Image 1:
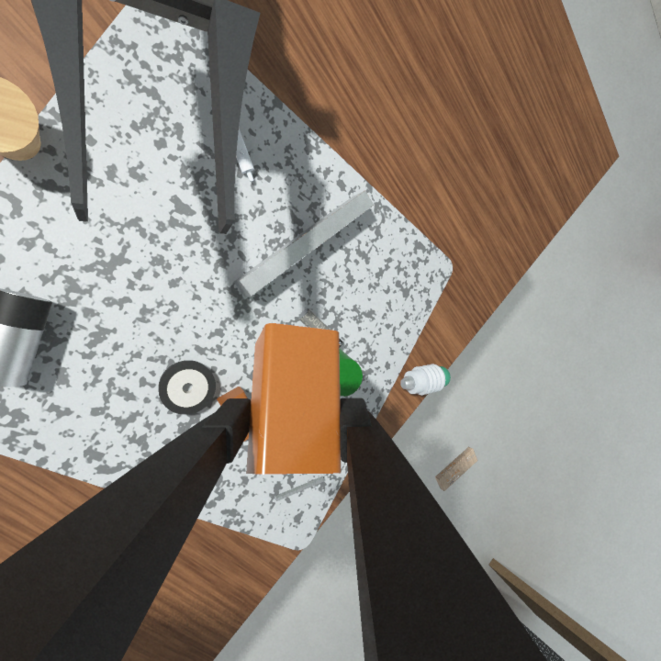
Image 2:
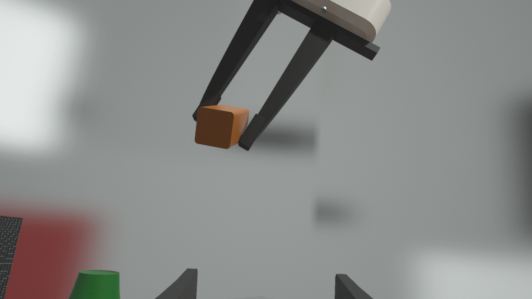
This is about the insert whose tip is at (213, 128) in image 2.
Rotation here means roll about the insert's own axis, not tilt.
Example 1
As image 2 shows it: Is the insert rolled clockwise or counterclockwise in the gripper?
counterclockwise
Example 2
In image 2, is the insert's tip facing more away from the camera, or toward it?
toward
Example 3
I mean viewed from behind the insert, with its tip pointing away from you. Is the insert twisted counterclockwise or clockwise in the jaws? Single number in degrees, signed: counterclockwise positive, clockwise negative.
-19.7
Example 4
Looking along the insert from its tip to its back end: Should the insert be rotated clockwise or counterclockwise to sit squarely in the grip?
clockwise
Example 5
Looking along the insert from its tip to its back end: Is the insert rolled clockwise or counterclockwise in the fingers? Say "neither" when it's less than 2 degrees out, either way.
counterclockwise
